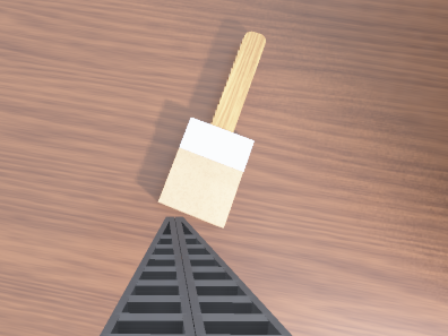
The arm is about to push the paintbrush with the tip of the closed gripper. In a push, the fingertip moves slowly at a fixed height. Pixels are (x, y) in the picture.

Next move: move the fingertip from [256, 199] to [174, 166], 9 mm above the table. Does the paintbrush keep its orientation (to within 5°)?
No.
